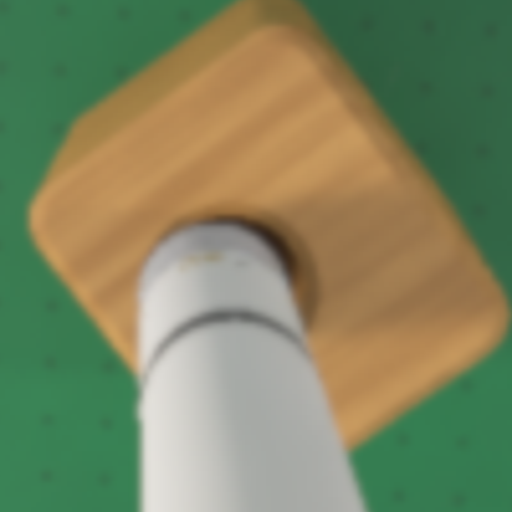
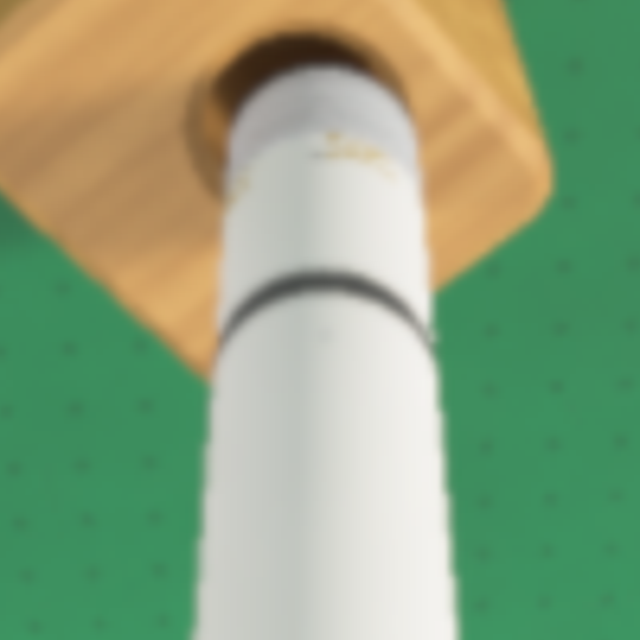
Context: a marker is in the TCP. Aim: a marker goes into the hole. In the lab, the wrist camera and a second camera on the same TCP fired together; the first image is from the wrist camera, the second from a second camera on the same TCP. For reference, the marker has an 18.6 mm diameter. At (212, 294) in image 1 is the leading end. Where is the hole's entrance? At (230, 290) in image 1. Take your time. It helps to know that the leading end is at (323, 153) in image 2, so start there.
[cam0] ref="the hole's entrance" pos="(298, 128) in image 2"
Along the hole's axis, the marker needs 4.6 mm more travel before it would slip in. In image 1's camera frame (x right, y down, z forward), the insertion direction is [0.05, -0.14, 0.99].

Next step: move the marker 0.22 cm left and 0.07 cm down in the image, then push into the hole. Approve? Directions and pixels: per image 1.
Not yet. That move goes the wrong way. Tilt the marker's tail end 3.1 degrees left, pivoting on its leading end. Move the marker 0.22 cm right and 0.07 cm down in the image. Then push it straight in.
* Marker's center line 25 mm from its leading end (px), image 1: (223, 352)
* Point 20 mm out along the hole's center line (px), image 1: (230, 334)
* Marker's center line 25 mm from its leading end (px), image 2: (323, 275)
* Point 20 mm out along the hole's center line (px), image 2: (308, 221)
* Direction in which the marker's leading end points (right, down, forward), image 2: [-0.01, -0.63, 0.78]
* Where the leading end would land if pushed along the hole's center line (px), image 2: (320, 132)
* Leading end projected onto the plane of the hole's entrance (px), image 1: (212, 284)
